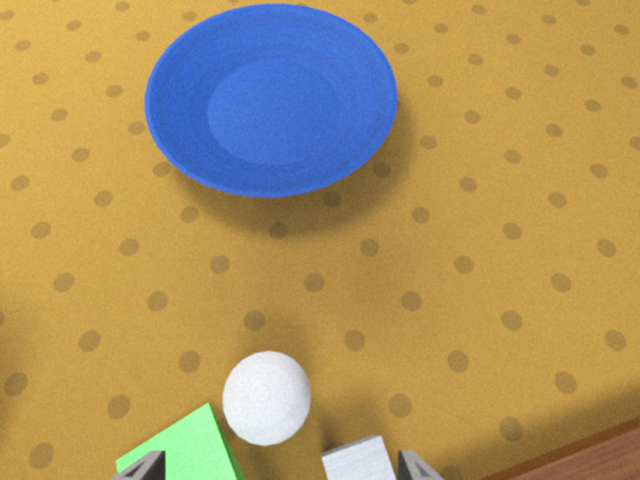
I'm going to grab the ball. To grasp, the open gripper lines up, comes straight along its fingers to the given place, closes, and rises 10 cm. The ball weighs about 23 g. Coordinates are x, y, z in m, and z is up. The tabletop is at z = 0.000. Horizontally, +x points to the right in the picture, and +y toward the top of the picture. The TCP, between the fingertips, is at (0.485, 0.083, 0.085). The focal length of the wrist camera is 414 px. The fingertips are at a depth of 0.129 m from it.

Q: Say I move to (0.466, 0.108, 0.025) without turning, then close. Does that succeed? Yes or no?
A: Yes
